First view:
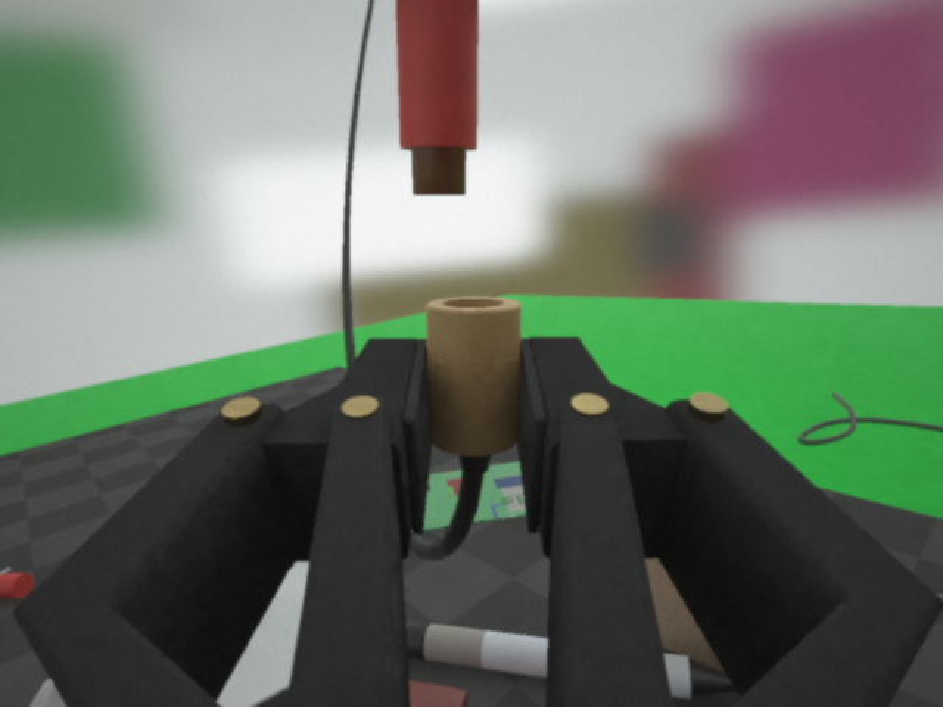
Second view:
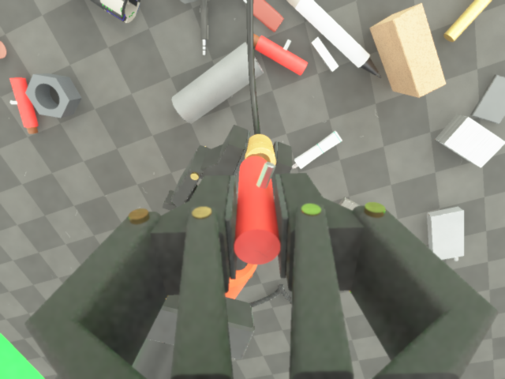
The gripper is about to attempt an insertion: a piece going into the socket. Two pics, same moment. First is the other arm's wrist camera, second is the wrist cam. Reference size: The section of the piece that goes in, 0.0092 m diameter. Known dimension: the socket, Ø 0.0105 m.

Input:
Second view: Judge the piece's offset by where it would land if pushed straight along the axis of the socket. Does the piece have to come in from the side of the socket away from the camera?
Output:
No
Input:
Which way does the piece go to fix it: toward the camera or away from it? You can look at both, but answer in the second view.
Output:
Away from the camera, 7.0 mm.
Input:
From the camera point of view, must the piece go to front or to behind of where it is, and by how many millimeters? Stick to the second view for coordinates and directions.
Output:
To behind, 7.0 mm
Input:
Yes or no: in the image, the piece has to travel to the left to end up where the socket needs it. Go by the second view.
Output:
No
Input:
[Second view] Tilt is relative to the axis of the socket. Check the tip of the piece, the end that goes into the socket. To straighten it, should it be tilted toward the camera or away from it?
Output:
Away from it
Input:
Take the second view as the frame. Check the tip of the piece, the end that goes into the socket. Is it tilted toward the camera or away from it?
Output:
Toward the camera
